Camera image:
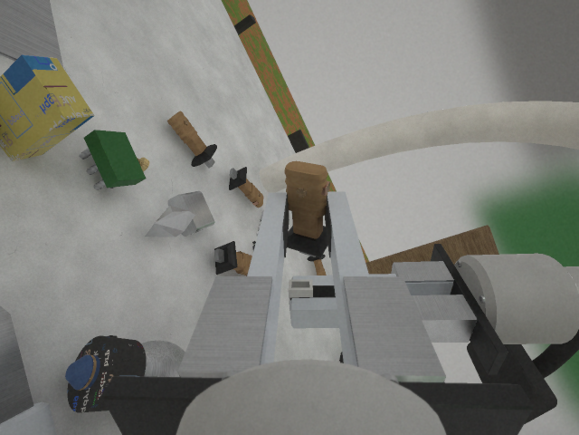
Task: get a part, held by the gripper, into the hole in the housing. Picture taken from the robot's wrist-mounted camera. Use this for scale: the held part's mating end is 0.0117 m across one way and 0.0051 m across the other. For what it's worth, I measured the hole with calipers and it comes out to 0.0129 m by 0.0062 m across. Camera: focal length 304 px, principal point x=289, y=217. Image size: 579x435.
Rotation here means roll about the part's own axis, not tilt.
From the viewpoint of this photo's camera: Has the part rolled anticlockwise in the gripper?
No
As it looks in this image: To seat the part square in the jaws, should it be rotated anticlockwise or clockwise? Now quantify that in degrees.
Anticlockwise, 24°
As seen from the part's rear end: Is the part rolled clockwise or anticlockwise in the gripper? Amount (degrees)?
Clockwise, 24°
